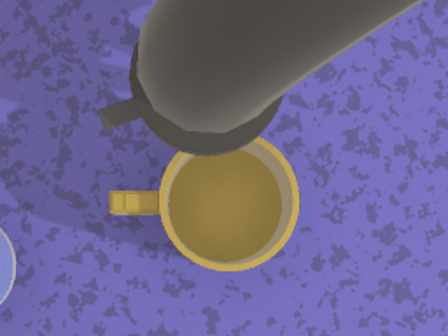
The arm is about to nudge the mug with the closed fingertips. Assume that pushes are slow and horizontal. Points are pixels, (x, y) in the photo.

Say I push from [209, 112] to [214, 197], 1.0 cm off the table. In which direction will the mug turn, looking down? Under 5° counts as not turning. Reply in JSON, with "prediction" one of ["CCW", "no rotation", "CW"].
{"prediction": "no rotation"}
